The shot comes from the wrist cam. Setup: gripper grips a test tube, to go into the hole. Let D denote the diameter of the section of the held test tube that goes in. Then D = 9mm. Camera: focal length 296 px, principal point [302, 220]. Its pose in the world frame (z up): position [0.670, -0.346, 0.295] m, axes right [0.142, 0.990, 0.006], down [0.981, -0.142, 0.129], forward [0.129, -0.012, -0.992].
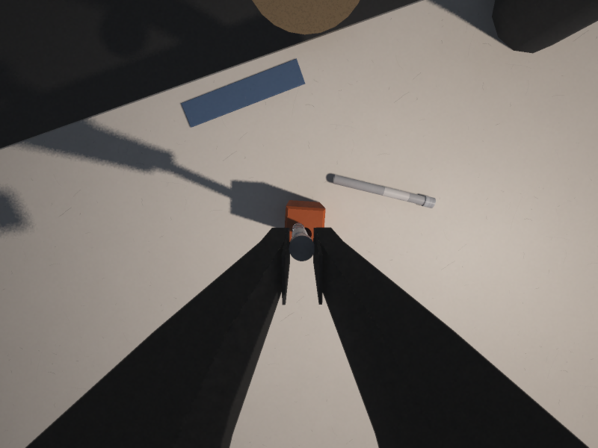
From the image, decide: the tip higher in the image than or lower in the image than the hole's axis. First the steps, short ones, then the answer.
Tip at [298, 228], hole at [304, 234]
Gap along the axis ≈ 1.4 mm
Pushed straight in, it lands at [298, 228]
Its miss has a component of 6.2 px toward the top of the picture
Scale that way ≈ 1.3 px/mm
Offset = 6.2 / 1.3 = 4.8 mm
=> Higher

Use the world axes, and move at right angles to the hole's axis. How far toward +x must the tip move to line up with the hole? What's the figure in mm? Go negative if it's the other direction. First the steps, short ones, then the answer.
Move to the right ≈ 4.6 mm, along [0.14, 0.99, 0.00]
Move toward the bottom of the picture ≈ 4.8 mm, along [0.99, -0.14, 0.00]
x: 4.6 × 0.14 + 4.8 × 0.99 = 5.4 mm
=> 5.4

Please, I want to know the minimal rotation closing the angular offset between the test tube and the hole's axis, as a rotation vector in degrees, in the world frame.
[2, 4, 0]

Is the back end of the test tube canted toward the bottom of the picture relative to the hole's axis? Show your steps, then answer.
Tip at [298, 228]
50 mm back along its center line: [299, 235]
If it were straight, that would be at [297, 241]
The difference has a component of 6.3 px toward the top of the picture
At about 1.68 px/mm, that's 6.3 / 1.68 = 3.8 mm
Its back end leans asin(3.8 / 50) = 4° that way, so its tip points toward the bottom of the picture
=> No

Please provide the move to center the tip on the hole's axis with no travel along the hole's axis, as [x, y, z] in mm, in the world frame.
[5.4, 3.9, 0.0]

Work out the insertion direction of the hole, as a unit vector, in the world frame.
[0.00, 0.00, -1.00]

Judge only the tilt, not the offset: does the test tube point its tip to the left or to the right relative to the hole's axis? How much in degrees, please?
1° left

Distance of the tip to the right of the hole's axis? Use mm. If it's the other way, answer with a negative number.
-4.6
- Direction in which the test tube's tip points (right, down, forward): [-0.03, -0.06, 1.00]
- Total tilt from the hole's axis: 4°
